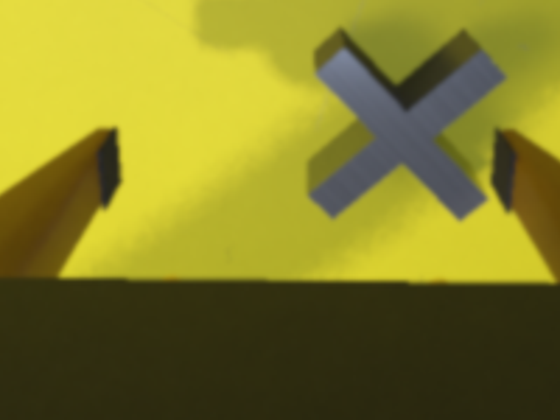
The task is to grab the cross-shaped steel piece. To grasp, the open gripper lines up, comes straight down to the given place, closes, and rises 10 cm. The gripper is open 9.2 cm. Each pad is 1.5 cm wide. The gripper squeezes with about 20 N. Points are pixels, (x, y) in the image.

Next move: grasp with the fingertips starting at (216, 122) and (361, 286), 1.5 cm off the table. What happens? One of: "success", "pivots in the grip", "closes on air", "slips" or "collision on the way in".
closes on air
